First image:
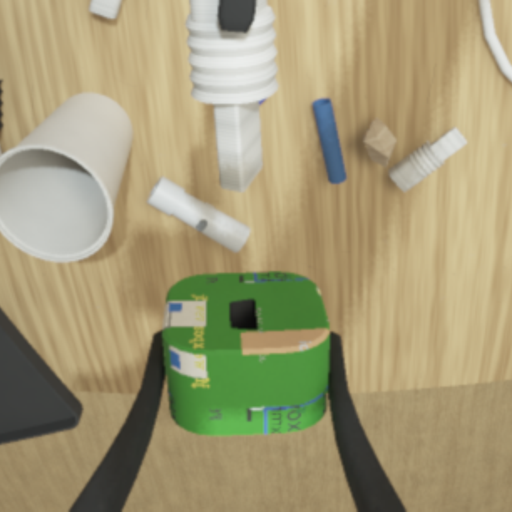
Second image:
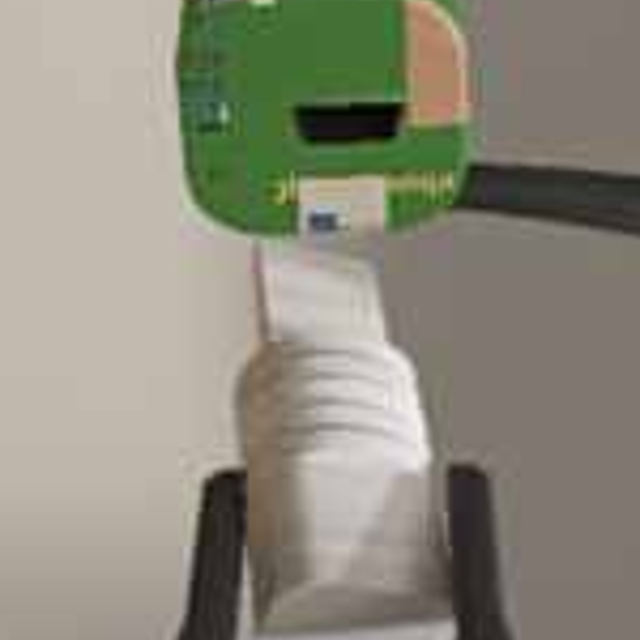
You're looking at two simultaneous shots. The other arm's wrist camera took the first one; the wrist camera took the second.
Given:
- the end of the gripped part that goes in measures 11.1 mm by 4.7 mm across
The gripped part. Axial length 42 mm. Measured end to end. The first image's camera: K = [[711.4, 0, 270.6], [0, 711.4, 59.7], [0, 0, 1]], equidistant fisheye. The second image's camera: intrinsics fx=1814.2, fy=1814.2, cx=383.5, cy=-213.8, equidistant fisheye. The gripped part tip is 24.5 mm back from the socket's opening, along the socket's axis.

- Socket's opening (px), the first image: (243, 314)
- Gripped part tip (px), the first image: (241, 178)
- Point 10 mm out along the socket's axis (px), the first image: (241, 265)
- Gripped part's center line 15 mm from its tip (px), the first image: (235, 95)
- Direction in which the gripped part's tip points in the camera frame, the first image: [0.05, 0.96, 0.26]
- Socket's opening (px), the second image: (348, 124)
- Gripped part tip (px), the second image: (306, 270)
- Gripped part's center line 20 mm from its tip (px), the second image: (328, 427)
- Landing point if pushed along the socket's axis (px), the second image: (304, 123)
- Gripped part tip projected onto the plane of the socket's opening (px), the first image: (243, 302)
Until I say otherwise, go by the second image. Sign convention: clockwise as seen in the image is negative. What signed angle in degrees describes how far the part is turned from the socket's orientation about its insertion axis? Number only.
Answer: -21
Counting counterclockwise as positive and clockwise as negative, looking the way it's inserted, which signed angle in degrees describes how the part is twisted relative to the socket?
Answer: -21°
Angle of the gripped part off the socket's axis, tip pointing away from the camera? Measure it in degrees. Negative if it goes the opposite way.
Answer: -3
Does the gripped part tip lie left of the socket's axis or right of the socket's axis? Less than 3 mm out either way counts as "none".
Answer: Left
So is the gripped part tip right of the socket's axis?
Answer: No
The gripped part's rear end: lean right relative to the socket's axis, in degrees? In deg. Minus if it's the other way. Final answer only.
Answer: +4
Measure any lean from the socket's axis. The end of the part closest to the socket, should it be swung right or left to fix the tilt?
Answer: It should be swung right.
